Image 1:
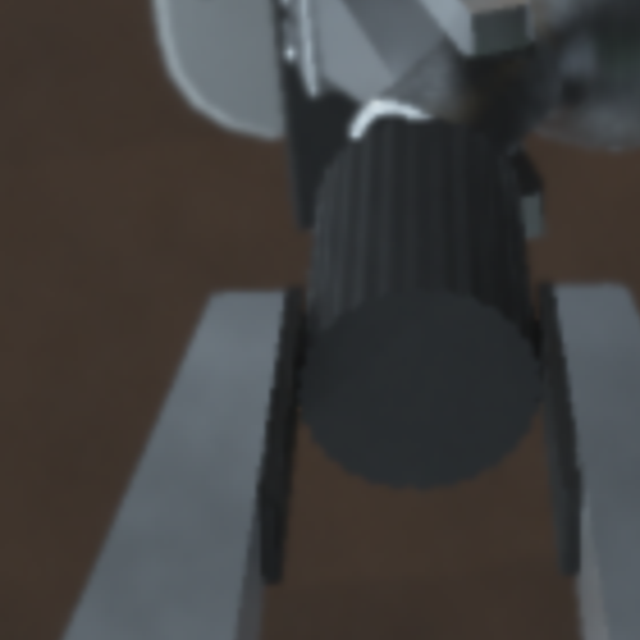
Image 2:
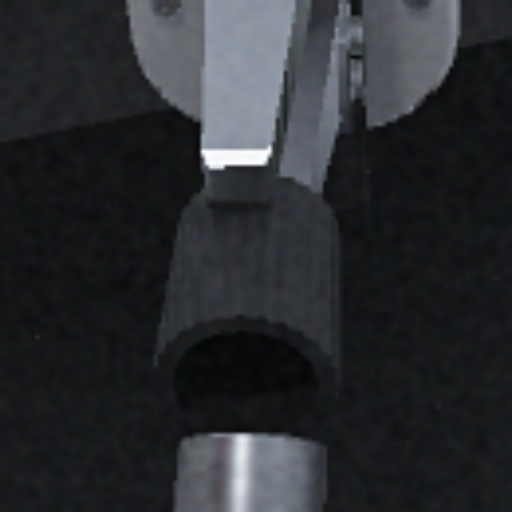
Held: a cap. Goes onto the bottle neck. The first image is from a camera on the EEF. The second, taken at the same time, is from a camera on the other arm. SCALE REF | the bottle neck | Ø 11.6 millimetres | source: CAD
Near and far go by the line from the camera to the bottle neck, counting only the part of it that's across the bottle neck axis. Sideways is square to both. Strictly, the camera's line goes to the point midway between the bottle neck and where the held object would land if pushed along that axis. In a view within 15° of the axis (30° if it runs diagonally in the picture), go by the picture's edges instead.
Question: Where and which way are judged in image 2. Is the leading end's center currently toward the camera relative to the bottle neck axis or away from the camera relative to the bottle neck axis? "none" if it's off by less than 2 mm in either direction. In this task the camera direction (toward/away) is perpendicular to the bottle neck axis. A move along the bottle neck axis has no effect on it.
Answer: away
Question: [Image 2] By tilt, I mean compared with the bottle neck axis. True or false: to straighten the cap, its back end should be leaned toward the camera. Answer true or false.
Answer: true
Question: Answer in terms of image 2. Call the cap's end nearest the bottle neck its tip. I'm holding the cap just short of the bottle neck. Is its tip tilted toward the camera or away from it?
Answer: Toward the camera.
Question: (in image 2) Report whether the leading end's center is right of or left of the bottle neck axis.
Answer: left
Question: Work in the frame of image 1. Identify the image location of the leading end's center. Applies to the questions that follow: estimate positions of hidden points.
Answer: (419, 205)
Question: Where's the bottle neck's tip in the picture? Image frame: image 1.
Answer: (406, 163)
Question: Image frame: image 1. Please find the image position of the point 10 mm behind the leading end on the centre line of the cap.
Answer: (419, 293)
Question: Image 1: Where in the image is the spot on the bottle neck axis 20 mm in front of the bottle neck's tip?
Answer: (254, 312)
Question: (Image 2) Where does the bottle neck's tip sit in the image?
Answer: (251, 444)
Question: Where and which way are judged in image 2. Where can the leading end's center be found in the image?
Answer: (245, 385)
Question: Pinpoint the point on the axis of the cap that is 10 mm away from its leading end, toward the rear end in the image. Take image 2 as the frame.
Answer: (253, 303)
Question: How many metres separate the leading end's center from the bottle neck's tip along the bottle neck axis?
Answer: 0.0053 m
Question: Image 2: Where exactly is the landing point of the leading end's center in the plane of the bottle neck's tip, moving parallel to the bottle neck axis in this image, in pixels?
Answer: (242, 452)
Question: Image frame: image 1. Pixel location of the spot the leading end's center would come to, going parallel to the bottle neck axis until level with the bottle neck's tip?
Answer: (454, 169)
